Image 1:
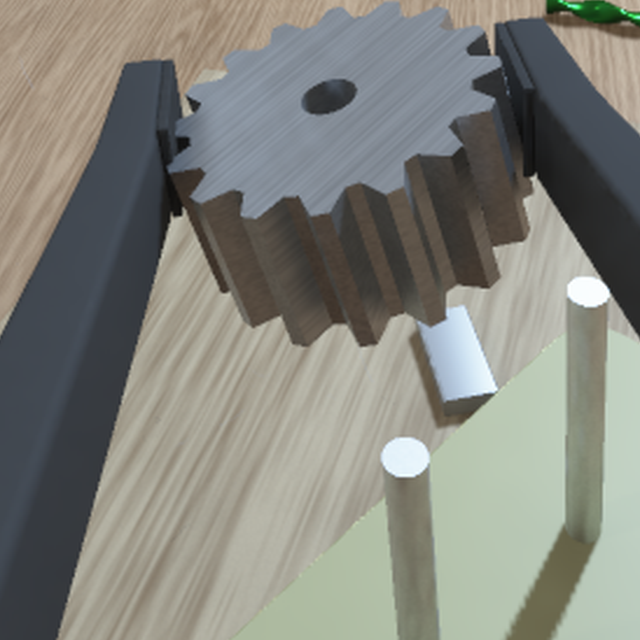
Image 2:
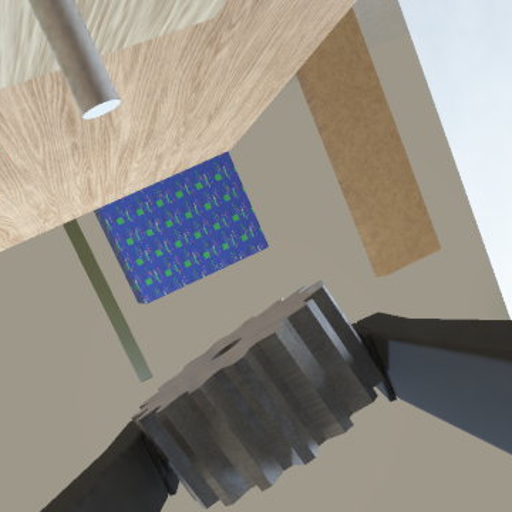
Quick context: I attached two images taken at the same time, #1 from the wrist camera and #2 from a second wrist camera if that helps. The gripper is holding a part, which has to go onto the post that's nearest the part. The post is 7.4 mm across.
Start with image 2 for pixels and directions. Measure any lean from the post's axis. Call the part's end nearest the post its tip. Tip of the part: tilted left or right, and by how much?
Left by 11°

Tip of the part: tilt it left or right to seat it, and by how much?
Right by 11°

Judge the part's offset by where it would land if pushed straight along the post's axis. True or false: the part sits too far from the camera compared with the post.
False

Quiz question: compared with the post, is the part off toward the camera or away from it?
Toward it

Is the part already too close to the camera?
Yes

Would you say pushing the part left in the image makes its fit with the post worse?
No

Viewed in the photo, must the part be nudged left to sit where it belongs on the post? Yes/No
Yes
